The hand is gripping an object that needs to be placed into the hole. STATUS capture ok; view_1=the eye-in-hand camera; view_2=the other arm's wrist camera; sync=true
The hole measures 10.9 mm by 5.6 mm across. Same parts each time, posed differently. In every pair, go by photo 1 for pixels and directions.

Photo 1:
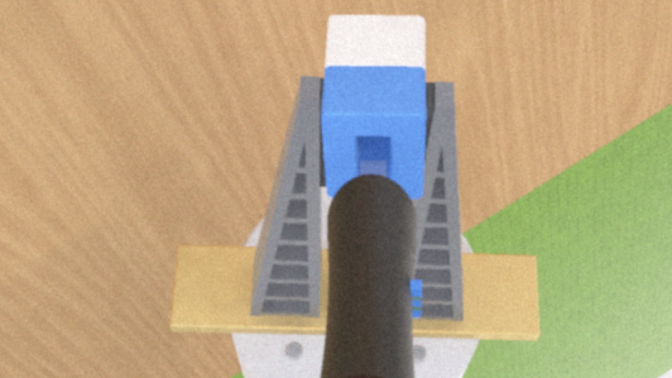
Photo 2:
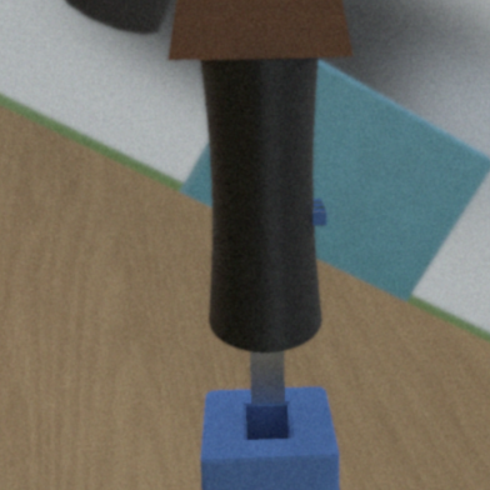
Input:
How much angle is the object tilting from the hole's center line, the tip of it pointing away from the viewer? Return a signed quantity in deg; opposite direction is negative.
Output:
0.0
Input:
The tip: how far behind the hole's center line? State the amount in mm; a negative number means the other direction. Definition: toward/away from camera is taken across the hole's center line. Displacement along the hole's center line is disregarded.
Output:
0
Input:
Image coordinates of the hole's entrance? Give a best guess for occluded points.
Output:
(374, 159)
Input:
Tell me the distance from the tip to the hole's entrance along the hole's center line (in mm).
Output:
4 mm

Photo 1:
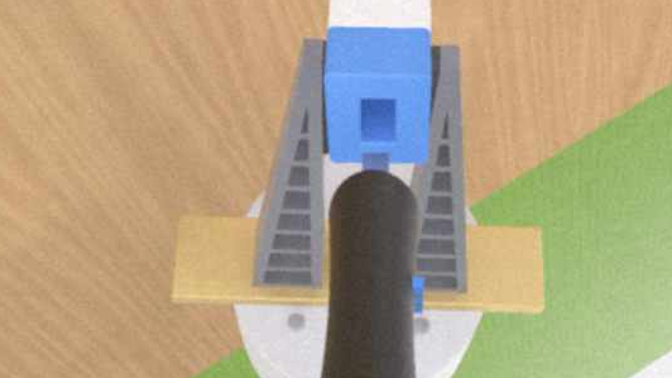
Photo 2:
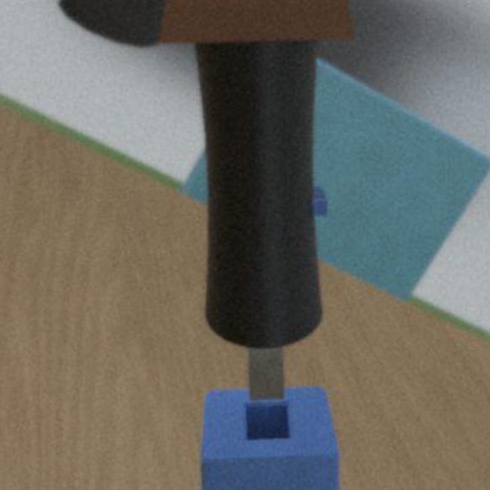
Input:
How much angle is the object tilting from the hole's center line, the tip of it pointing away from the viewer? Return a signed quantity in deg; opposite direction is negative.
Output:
-1.3
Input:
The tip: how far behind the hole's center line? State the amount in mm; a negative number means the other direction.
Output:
4
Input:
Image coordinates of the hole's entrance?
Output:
(378, 122)
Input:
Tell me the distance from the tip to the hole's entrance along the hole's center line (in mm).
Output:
7 mm

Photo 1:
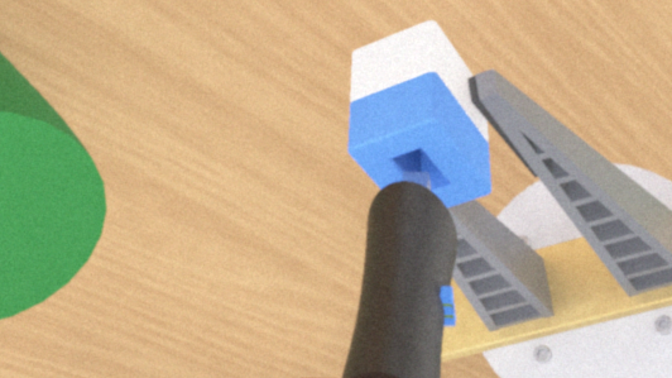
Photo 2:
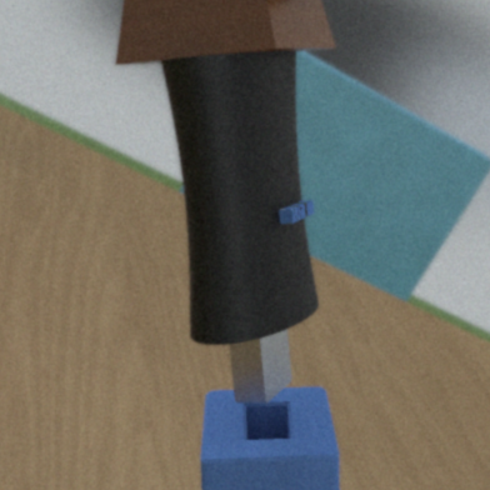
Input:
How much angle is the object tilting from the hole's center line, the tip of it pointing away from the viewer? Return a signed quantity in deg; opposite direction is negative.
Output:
3.0
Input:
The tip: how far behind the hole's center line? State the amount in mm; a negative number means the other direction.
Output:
0
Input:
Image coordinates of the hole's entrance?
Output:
(421, 173)
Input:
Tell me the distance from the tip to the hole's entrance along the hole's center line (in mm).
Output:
4 mm
